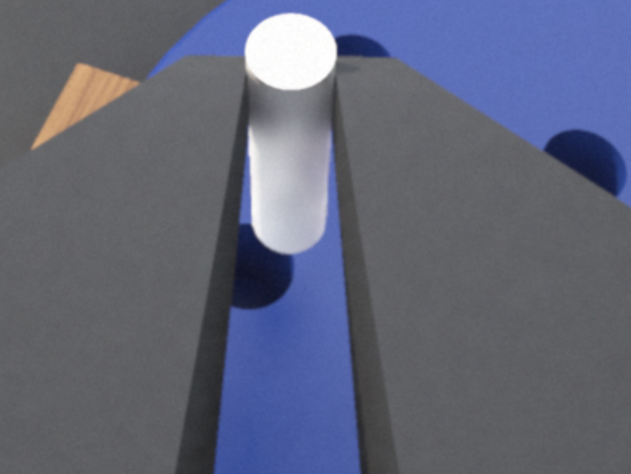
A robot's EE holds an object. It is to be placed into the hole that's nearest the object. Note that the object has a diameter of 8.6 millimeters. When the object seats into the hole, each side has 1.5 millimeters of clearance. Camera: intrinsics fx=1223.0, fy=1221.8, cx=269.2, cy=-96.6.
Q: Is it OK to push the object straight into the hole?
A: Not yet. Swing the object's upper end 4° to the right, pivoting on its bottom. Move the object 4 mm to the left. Then guide it straight in.
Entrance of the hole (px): [248, 265]
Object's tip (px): [289, 222]
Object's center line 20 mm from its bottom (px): [290, 135]
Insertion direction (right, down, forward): [-0.06, 0.67, 0.74]
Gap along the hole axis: 12 mm
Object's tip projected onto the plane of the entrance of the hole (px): [282, 269]
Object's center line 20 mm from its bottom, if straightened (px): [303, 133]
